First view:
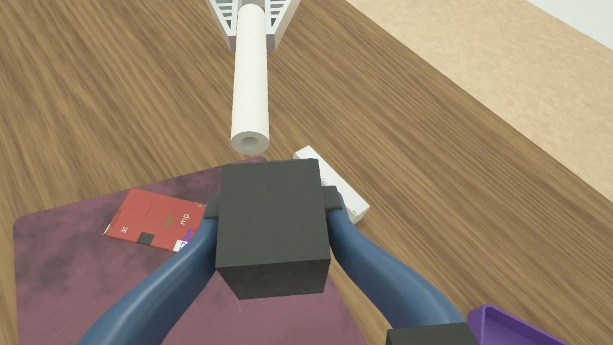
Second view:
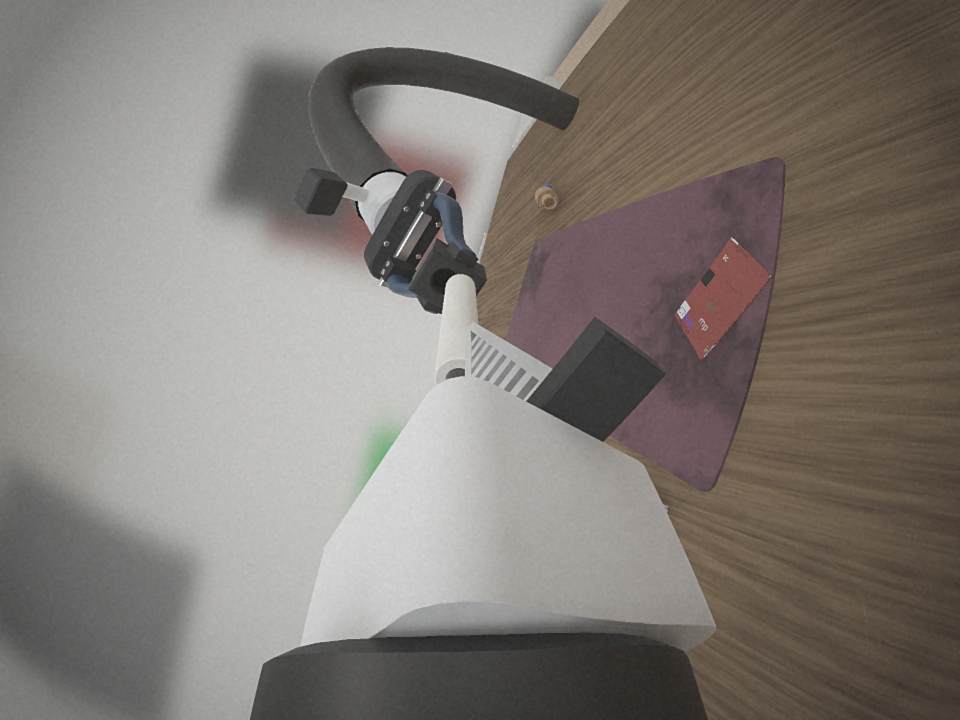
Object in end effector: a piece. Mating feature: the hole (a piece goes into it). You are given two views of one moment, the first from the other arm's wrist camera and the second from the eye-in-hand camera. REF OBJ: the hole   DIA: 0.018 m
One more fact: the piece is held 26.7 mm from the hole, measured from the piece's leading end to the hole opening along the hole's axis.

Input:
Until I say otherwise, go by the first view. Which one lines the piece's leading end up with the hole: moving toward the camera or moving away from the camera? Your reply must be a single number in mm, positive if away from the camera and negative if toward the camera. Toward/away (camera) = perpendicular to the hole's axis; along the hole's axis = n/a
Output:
-7.3
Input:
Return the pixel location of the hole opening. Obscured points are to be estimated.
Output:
[270, 184]
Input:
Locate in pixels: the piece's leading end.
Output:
[250, 143]
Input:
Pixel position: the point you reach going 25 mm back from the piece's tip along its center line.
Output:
[250, 104]
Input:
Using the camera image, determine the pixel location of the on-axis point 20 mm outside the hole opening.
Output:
[269, 145]
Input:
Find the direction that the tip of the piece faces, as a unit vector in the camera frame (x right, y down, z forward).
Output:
[0.08, 0.83, -0.55]
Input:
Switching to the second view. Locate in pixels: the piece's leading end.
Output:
[460, 288]
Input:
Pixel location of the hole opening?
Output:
[445, 282]
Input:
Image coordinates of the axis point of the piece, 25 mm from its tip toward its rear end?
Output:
[460, 303]
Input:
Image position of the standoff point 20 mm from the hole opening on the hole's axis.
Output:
[443, 292]
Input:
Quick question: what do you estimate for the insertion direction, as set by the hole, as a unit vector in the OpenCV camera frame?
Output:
[-0.04, -0.48, 0.88]
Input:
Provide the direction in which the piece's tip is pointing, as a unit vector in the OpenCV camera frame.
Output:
[-0.04, -0.48, 0.88]
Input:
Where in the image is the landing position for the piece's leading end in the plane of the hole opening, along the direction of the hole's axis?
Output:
[460, 275]
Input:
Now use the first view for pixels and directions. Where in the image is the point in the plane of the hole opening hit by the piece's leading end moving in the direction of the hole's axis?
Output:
[249, 194]
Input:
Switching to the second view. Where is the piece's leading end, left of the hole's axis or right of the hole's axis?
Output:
right
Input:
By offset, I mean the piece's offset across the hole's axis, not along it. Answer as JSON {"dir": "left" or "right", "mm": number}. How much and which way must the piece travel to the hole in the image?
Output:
{"dir": "left", "mm": 9.9}
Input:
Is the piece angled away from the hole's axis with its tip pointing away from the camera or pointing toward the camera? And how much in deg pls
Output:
0.0 degrees
